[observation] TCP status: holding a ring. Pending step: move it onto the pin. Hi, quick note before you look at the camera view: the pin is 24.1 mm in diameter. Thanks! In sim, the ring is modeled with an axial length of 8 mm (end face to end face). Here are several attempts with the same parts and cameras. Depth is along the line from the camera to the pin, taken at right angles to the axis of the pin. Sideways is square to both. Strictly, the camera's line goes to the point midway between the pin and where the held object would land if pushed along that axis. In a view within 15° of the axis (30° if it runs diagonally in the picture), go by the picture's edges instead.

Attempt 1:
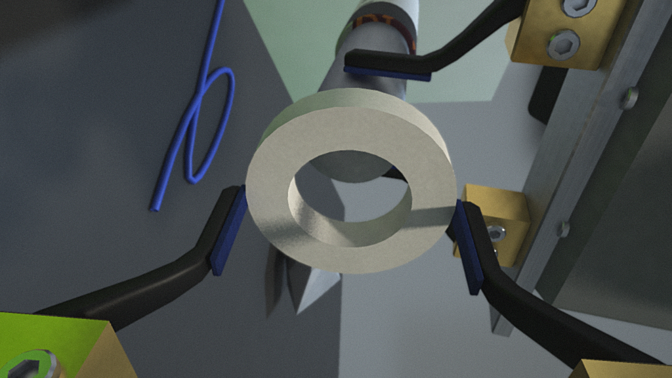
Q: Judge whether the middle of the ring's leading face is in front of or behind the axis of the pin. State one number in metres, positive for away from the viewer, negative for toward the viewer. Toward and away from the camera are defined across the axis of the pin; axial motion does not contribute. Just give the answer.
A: 0.002
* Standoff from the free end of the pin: 0.012 m

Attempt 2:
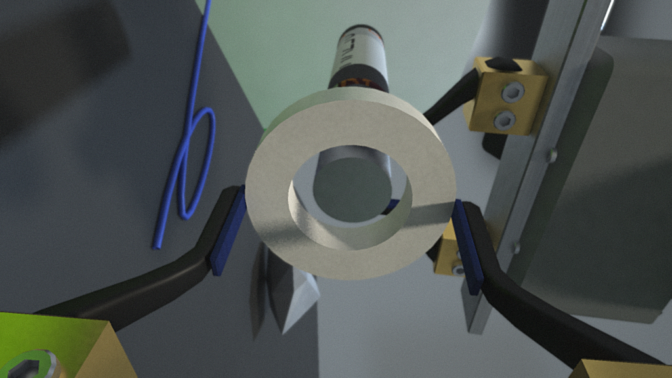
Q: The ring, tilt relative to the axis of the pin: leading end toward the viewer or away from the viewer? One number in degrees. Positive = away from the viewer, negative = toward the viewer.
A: 4
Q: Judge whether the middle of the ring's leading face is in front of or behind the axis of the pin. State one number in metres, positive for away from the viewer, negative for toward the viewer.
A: -0.022
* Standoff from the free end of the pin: 0.028 m

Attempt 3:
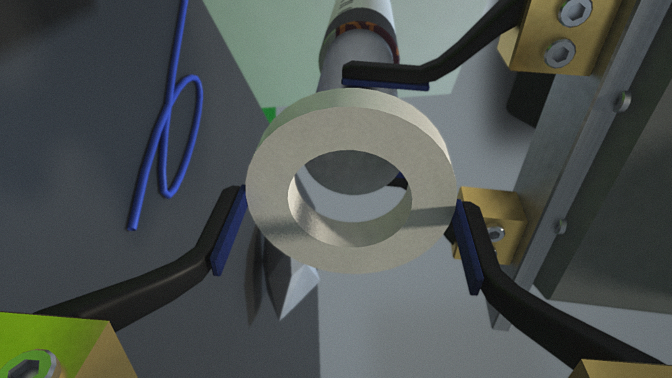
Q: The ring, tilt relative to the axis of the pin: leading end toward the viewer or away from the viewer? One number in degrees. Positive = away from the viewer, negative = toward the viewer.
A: 0
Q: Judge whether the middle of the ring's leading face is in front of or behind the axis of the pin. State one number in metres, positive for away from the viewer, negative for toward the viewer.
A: 0.000
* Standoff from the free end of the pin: 0.010 m

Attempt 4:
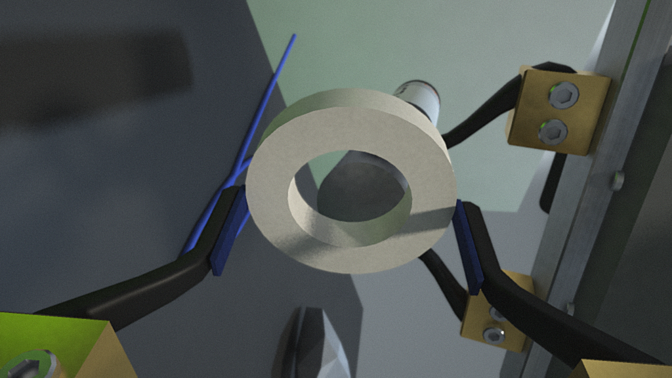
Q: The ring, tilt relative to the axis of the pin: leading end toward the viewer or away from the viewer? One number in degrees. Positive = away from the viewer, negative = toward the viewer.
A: -9
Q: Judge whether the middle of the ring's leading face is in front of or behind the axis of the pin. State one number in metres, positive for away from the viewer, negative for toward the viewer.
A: -0.012
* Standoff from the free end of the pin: 0.014 m

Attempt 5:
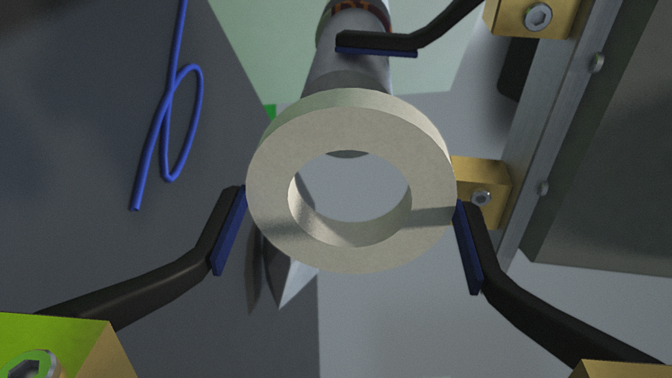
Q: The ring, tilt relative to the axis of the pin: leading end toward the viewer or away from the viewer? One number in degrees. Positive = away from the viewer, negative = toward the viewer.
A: 0
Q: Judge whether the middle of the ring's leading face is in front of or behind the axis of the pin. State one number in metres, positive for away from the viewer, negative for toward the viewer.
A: 0.004
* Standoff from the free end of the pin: 0.020 m

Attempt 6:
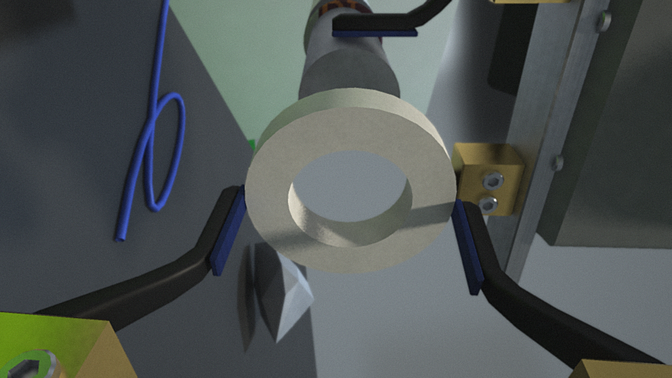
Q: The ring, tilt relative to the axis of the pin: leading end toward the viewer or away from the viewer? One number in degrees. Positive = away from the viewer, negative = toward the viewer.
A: -5
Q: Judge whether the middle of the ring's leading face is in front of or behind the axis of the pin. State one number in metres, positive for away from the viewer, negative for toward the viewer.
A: 0.011
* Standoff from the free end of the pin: 0.017 m

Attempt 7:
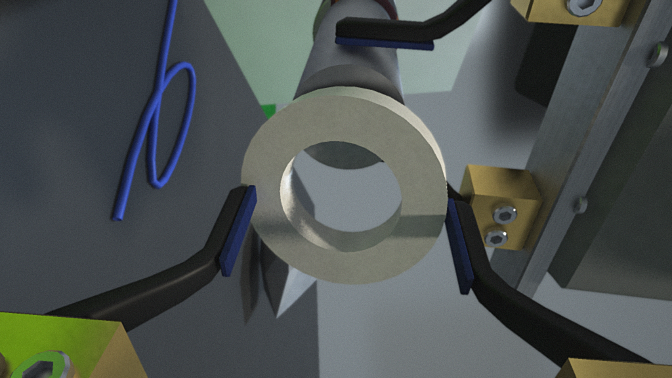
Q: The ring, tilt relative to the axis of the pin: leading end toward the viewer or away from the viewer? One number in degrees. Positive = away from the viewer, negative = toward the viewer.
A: 10
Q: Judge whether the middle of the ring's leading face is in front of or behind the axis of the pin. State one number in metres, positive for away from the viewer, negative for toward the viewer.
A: 0.012
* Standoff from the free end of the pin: 0.005 m

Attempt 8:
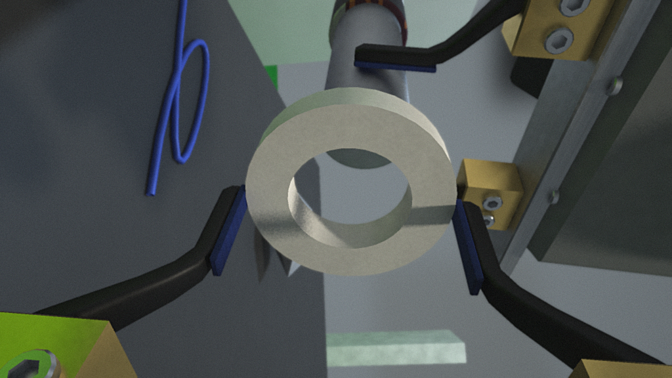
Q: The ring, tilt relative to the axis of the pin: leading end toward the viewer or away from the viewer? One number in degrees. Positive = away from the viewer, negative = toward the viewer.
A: 8
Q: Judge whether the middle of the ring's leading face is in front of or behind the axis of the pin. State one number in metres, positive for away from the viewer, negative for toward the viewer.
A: -0.002
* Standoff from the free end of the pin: 0.020 m
